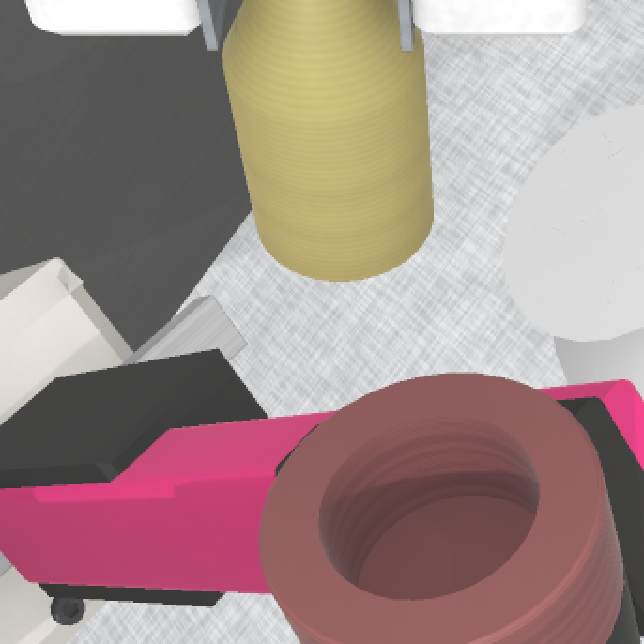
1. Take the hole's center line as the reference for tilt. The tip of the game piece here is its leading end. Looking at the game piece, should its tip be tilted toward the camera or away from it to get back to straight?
toward
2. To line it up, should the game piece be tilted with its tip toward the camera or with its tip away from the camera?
Tilt it 7° with its tip toward the camera.
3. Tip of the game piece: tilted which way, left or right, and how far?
9° to the left
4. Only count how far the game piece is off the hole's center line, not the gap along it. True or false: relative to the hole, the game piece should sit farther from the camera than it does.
False
